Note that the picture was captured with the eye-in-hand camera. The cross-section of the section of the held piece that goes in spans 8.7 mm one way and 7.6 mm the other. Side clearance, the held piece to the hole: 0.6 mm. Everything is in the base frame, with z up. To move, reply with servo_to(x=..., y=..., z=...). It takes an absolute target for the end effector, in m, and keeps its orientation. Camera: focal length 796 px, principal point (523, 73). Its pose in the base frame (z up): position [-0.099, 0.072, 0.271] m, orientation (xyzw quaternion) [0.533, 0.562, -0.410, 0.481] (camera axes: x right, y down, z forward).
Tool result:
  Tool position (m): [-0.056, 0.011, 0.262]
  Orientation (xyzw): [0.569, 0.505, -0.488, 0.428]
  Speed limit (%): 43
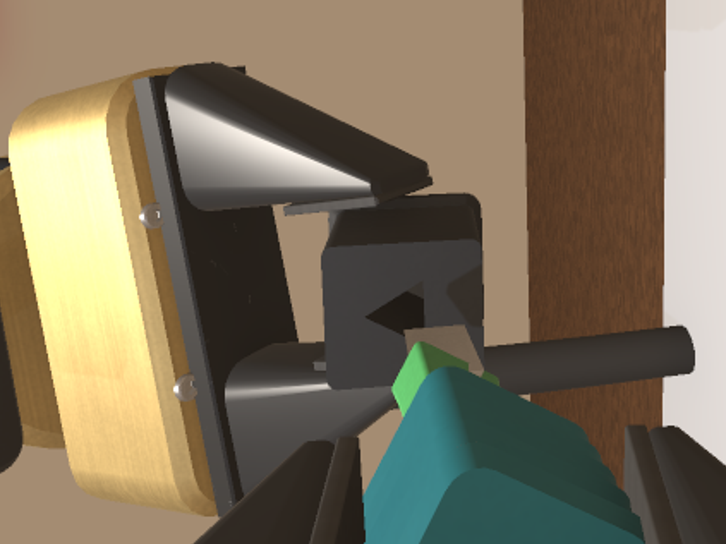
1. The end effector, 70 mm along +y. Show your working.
Now at [-0.056, 0.011, 0.262]
Move by [0.000, 0.070, 0.000]
x: -0.056 + 0.000 = -0.056
y: 0.011 + 0.070 = 0.081
z: 0.262 + 0.000 = 0.262
Answer: servo_to(x=-0.056, y=0.081, z=0.262)
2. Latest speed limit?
43%
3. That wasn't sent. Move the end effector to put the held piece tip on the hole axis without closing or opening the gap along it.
servo_to(x=-0.057, y=0.011, z=0.266)
